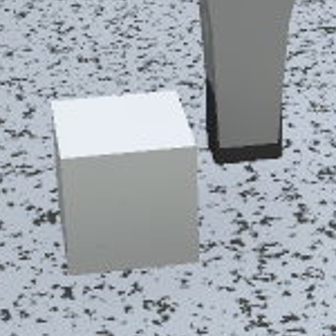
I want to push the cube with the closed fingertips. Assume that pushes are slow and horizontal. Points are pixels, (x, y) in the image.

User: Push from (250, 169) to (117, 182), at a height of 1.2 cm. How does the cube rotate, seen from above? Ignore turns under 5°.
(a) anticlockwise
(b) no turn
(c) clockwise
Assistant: a
